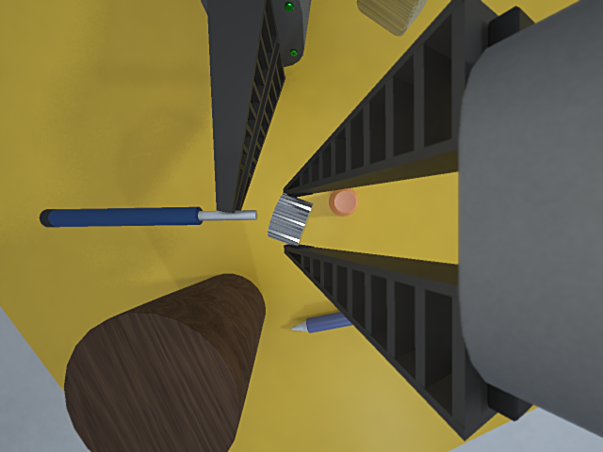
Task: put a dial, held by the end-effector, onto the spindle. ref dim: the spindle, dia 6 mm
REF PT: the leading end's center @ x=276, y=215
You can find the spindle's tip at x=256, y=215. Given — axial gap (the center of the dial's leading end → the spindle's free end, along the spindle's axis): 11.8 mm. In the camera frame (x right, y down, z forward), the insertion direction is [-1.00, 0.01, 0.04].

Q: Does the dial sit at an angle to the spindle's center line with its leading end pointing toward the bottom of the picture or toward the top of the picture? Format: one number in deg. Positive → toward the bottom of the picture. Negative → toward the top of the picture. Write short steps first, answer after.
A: Leading end at x=276, y=215
10 mm back along its center line: x=292, y=220
If it were straight, that would be at x=293, y=214
The difference has a component of 5.9 px toward the bottom of the picture
At about 1.67 px/mm, that's 5.9 / 1.67 = 3.5 mm
Its tail end leans asin(3.5 / 10) = 20° that way, so its leading end points toward the top of the picture
So: -20

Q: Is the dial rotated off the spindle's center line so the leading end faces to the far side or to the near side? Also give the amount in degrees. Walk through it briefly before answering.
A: If it were straight, the dial would be seen about 82° from end-on
It's seen about 80° from end-on
Its tail end leans 82 - 80 = 2° to the near side, so its leading end points to the far side
So: Far side, 2 degrees

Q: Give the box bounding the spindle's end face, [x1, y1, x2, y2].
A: [255, 210, 257, 220]

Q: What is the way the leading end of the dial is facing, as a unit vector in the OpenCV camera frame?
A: [-0.94, -0.34, 0.06]

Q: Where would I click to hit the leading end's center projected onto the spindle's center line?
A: x=276, y=214

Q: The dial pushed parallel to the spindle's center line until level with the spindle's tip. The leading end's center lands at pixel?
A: x=257, y=215
